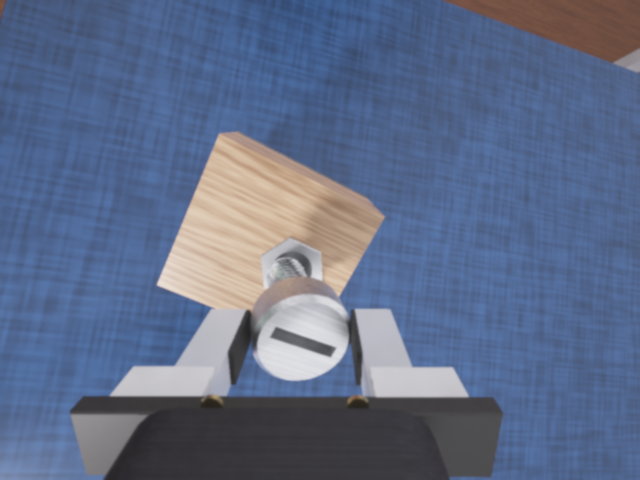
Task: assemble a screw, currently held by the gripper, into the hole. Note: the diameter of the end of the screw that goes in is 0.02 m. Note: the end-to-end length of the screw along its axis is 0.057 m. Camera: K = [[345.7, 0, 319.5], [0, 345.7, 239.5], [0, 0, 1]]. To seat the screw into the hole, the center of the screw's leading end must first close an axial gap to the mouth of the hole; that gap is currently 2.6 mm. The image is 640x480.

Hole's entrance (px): (291, 270)
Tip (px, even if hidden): (285, 274)
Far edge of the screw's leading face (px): (284, 289)
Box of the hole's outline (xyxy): [271, 251, 312, 288]
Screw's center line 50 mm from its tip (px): (301, 331)
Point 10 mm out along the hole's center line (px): (291, 278)
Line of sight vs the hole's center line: 23.2 deg
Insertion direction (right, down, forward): [-0.06, -0.31, 0.95]
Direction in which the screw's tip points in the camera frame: [-0.21, -0.35, 0.91]
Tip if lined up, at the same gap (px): (291, 272)
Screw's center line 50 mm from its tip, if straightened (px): (280, 327)
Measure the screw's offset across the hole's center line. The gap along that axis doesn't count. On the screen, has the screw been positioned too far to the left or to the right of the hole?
It has been positioned too far to the left.
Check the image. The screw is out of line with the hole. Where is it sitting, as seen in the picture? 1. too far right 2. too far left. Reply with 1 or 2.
2
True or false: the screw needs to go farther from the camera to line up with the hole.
False
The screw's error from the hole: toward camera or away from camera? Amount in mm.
Away from camera, 1 mm.
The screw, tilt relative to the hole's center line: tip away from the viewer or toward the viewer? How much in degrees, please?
Toward, 2.0 deg
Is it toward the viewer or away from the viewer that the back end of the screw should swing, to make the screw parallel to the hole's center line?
Toward
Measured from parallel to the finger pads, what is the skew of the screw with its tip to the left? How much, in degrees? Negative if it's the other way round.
+12.9
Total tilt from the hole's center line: 9.3 deg
